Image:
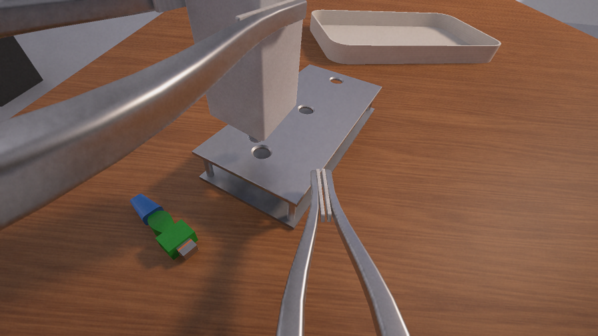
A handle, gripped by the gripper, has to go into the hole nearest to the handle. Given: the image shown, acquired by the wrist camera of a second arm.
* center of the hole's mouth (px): [261, 151]
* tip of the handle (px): [256, 136]
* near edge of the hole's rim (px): [262, 157]
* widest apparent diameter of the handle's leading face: 16 px
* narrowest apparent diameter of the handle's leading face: 12 px
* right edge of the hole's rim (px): [270, 151]
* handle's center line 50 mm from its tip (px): [251, 63]
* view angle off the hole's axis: 48°
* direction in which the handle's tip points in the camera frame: [-0.08, 0.53, 0.85]
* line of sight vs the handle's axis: 40°
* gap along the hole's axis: 0.0117 m
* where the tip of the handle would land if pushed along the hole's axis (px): [256, 151]
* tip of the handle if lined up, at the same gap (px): [261, 137]

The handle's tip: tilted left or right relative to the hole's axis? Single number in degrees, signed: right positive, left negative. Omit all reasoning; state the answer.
0

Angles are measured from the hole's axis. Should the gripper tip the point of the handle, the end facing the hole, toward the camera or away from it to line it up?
Toward the camera

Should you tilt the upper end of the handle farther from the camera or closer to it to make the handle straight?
farther

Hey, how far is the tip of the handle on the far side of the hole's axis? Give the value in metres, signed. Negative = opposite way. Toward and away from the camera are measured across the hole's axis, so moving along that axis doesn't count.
0.0005
